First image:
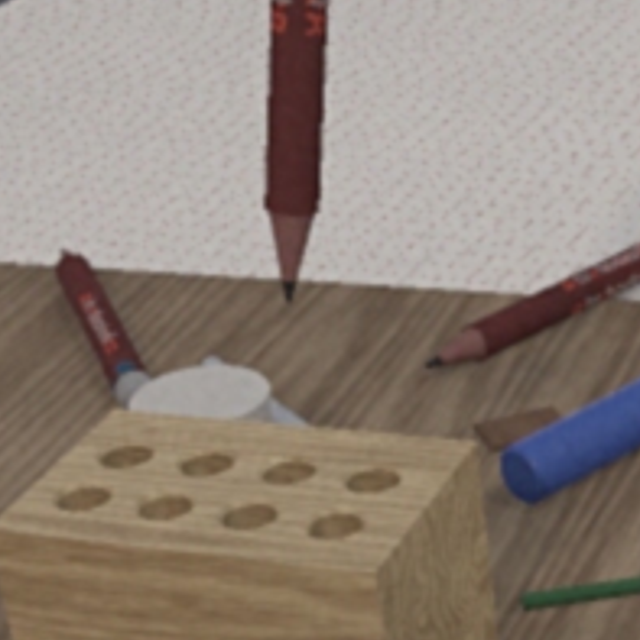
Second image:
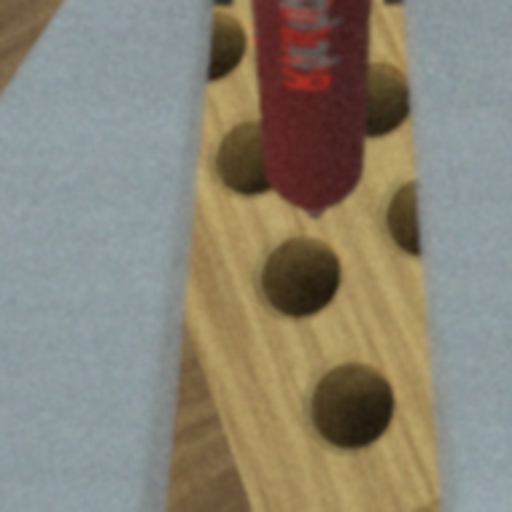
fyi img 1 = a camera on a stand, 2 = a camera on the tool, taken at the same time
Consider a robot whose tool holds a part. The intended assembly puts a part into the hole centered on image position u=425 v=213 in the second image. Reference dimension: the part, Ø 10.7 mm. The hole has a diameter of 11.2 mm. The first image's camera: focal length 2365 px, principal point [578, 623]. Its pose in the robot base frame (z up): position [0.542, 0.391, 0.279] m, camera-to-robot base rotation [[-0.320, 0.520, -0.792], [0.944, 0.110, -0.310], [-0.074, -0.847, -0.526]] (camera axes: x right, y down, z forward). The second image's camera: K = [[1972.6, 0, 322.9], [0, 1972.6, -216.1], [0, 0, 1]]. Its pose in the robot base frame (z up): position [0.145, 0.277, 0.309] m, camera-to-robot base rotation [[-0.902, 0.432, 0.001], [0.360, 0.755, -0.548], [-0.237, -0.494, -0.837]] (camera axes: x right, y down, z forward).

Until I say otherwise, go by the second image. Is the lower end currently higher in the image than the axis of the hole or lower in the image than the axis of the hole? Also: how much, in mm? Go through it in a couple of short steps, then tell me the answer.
Lower end at [314, 215], hole at [425, 213]
Gap along the axis ≈ 42.8 mm
Pushed straight in, it lands at [392, 315]
Its miss has a component of 99.4 px down in the image
Scale that way ≈ 7.35 px/mm
Offset = 99.4 / 7.35 = 13.5 mm
Final answer: Lower, 13.5 mm
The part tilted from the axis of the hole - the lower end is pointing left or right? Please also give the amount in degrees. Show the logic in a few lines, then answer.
Lower end at [314, 215]
50 mm back along its center line: [311, 42]
If it were straight, that would be at [185, 48]
The difference has a component of 122.9 px right
At about 10.43 px/mm, that's 122.9 / 10.43 = 11.8 mm
Its upper end leans asin(11.8 / 50) = 14° that way, so its lower end points left
Final answer: Left, 14°
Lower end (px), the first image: [288, 302]
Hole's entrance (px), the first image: [288, 469]
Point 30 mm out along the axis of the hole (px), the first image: [268, 337]
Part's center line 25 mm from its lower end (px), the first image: [293, 173]
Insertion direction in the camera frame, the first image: [0.07, 0.85, 0.53]
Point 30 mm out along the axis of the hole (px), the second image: [377, 137]
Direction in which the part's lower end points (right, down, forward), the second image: [0.00, 0.51, 0.86]
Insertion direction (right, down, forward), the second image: [0.24, 0.49, 0.84]
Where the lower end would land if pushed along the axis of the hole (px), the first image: [317, 495]
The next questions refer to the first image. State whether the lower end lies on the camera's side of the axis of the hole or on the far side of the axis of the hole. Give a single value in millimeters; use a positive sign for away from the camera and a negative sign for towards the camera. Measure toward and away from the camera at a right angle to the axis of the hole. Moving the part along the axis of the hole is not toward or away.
-13.4
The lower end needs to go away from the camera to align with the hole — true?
Yes
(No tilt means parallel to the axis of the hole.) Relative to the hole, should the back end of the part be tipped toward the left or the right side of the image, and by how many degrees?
Toward the left side, 10 degrees
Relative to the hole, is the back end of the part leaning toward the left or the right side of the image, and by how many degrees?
Toward the right side, 10 degrees
